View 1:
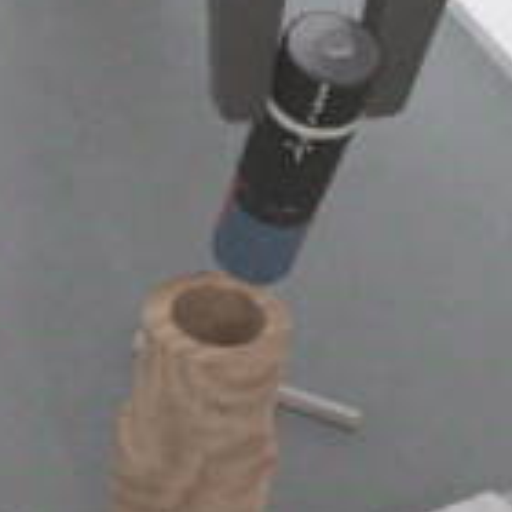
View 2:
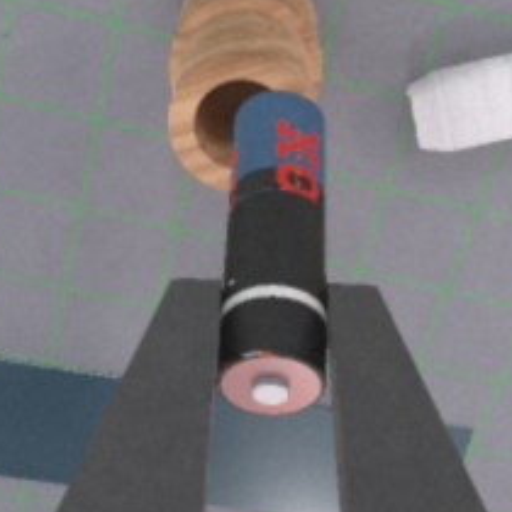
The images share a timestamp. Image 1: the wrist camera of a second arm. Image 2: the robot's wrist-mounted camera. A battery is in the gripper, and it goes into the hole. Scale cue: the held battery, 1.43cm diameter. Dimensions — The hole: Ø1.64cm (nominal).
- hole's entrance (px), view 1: (217, 315)
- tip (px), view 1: (252, 250)
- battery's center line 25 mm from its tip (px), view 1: (289, 159)
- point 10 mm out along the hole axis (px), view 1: (225, 267)
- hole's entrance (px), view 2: (242, 126)
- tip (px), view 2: (280, 123)
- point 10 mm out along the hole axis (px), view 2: (240, 149)
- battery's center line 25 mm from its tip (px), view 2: (276, 241)
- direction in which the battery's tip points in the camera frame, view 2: [0.00, -0.76, 0.65]
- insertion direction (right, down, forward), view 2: [-0.03, -0.49, 0.87]
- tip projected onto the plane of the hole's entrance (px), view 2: (279, 101)
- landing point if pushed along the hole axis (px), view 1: (244, 296)
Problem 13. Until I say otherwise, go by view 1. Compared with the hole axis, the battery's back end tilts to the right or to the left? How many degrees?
right, 7 deg
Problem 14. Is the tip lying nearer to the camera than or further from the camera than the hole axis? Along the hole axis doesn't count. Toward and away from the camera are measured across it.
further
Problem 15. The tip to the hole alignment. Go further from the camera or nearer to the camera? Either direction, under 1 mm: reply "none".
nearer
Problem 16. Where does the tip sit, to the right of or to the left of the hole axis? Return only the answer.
right
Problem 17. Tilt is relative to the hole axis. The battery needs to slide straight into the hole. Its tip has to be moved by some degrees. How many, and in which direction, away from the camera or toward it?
19 degrees, toward the camera.
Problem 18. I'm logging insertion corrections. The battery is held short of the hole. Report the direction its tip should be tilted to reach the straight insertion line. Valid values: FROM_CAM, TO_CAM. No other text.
TO_CAM
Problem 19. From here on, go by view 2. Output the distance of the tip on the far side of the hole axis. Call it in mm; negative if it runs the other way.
-4.6
